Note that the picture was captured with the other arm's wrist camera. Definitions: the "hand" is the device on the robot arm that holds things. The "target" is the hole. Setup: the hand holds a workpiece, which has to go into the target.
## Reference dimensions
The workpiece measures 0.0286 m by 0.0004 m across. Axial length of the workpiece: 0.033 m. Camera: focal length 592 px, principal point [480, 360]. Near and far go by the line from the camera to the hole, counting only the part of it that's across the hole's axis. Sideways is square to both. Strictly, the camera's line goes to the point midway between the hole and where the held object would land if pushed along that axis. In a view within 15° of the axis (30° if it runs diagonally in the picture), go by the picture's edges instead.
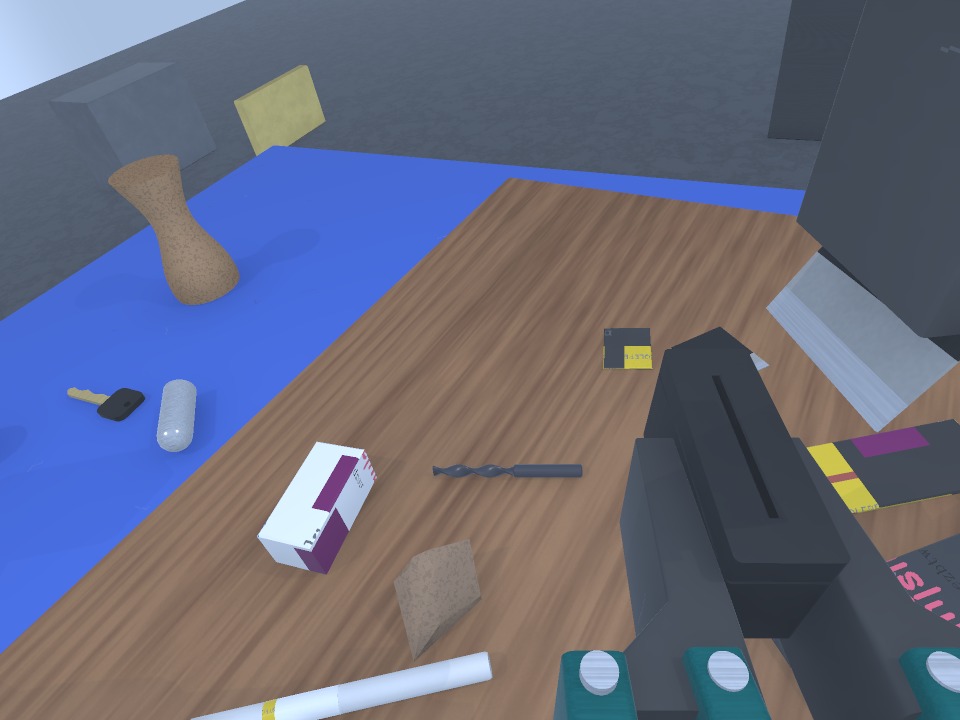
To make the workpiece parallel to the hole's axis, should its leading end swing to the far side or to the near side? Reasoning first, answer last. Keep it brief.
If it were straight, the workpiece would be seen about 54° from end-on
It's seen about 80° from end-on
Its tail end leans 80 - 54 = 26° to the far side, so its leading end points to the near side
=> far side
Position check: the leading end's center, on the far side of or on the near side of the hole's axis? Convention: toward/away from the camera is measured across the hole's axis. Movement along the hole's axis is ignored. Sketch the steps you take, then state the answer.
Leading end at [812, 360], hole at [742, 437]
Gap along the axis ≈ 23.2 mm
Pushed straight in, it lands at [757, 473]
Its miss has a component of 26.6 px to the near side
Scale that way ≈ 4.57 px/mm
Offset = 26.6 / 4.57 = 5.8 mm
=> near side
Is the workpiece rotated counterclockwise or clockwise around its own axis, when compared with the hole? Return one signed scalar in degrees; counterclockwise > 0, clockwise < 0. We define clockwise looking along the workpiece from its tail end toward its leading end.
-3
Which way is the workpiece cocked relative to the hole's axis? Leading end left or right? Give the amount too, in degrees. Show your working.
Leading end at [812, 360]
10 mm back along its center line: [875, 297]
If it were straight, that would be at [844, 295]
The difference has a component of 31.5 px right
At about 9.85 px/mm, that's 31.5 / 9.85 = 3.2 mm
Its tail end leans asin(3.2 / 10) = 19° that way, so its leading end points left
=> left, 19°
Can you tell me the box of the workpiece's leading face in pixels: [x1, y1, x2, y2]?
[768, 310, 873, 427]
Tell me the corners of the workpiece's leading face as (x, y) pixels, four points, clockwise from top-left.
[768, 310], [770, 311], [873, 427], [870, 426]
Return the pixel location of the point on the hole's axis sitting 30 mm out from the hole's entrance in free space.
[808, 282]
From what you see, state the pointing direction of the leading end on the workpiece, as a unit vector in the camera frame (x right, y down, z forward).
[-0.48, 0.74, 0.47]
